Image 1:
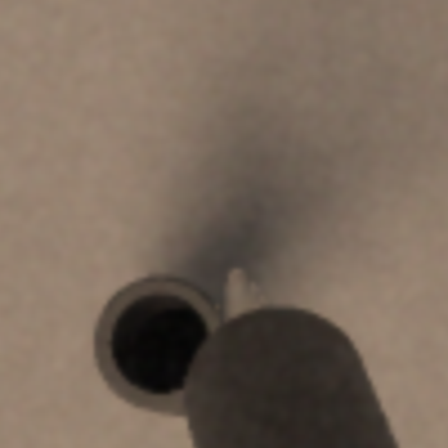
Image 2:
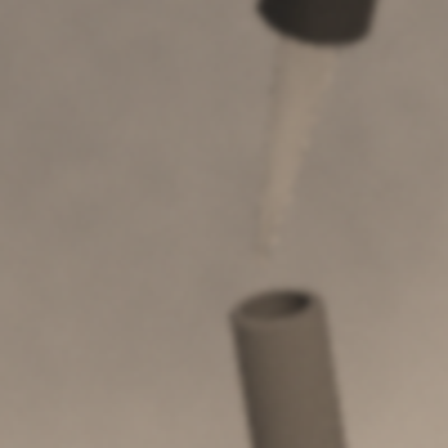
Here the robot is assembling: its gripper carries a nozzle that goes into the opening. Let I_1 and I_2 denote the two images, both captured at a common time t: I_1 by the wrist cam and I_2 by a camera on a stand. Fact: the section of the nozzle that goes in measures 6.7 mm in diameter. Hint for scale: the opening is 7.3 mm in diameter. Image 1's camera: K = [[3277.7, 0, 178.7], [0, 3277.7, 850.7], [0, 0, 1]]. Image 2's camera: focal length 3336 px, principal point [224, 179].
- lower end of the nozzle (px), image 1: [236, 277]
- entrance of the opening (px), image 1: [160, 343]
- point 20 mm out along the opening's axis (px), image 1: [144, 334]
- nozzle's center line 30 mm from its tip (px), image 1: [280, 408]
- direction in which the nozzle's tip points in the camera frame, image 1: [-0.08, -0.43, 0.90]
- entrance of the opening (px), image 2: [276, 305]
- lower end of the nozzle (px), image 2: [258, 264]
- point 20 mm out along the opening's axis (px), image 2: [246, 121]
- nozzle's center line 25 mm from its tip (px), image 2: [308, 42]
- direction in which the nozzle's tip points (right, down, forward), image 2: [-0.20, 0.90, 0.38]
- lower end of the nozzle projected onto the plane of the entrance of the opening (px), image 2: [261, 281]
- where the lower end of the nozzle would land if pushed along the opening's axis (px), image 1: [237, 278]
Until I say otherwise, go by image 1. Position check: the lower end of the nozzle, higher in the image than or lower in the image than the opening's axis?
higher
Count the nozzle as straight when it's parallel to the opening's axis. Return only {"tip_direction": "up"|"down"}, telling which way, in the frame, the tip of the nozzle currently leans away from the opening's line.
{"tip_direction": "up"}
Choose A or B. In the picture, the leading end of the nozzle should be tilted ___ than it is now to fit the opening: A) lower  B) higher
A
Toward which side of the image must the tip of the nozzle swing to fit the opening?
Right
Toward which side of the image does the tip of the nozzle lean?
Left
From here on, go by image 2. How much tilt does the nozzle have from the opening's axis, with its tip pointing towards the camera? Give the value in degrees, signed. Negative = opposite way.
-3.7
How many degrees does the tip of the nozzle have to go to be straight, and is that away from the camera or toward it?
3.7°, toward the camera
